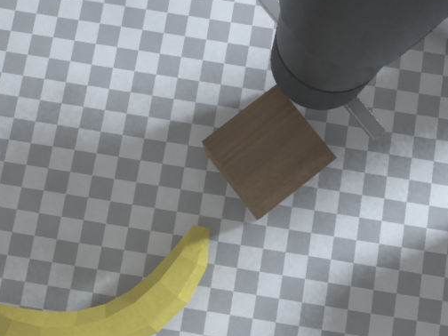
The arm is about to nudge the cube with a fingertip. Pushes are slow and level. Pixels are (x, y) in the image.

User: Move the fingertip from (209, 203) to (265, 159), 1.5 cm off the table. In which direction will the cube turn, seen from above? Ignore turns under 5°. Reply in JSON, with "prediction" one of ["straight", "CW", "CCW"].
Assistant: {"prediction": "straight"}

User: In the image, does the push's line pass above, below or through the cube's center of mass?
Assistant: Through it

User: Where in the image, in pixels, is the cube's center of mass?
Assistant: (266, 155)

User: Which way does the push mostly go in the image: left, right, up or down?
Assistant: right
